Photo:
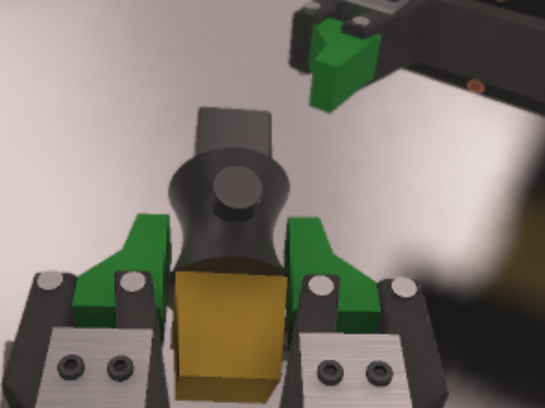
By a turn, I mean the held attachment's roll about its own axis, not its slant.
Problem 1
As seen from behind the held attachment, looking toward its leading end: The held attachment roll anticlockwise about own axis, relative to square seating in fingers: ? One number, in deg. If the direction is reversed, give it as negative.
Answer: -5.2
